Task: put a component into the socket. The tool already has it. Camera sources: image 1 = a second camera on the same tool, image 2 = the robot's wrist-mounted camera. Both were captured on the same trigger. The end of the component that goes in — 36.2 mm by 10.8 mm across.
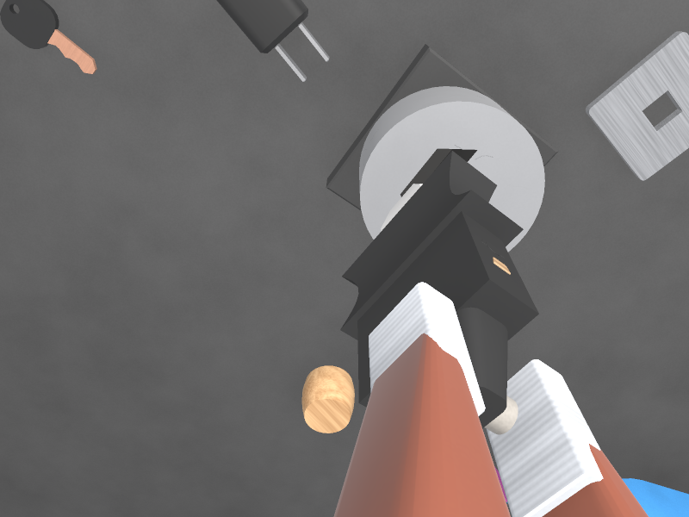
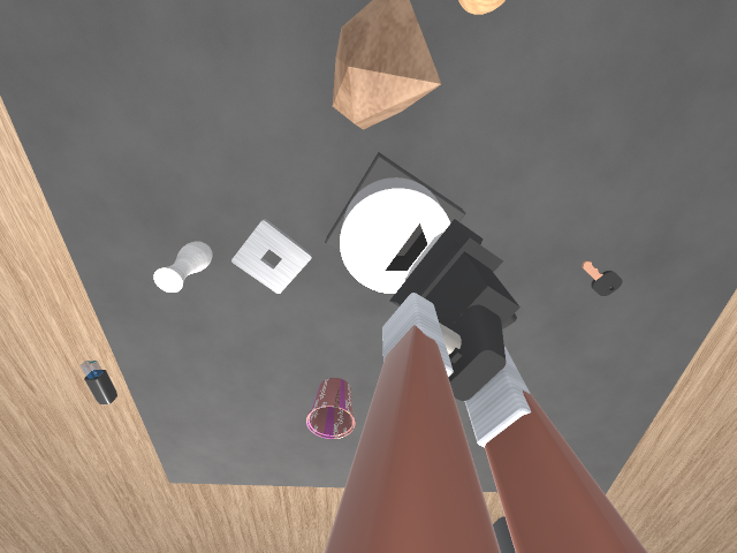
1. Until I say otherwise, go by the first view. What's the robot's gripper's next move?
Tilt the component's tail end 2.8 deg toward the camera, pivoting on its leading end. Shift the component 10.6 mm right. Then slide it straight in.
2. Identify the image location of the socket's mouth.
(431, 181)
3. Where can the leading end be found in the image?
(408, 202)
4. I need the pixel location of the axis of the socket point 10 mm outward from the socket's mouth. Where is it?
(434, 190)
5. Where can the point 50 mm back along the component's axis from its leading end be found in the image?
(424, 272)
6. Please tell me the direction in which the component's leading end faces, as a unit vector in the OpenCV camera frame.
[0.01, -0.51, 0.86]
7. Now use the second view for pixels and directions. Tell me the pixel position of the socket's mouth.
(409, 252)
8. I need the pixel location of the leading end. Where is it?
(427, 254)
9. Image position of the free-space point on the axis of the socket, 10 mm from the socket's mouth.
(411, 259)
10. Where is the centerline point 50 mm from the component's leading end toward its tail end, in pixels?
(442, 292)
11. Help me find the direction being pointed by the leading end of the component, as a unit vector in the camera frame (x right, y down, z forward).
[0.02, -0.43, 0.90]
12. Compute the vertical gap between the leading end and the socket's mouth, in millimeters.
12.4 mm
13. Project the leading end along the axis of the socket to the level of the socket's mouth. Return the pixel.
(424, 246)
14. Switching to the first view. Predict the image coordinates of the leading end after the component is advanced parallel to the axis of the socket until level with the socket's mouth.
(405, 190)
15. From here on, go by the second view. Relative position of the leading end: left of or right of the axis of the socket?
Right
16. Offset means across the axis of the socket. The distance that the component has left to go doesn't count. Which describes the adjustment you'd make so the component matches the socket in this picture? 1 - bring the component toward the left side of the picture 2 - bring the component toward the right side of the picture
1
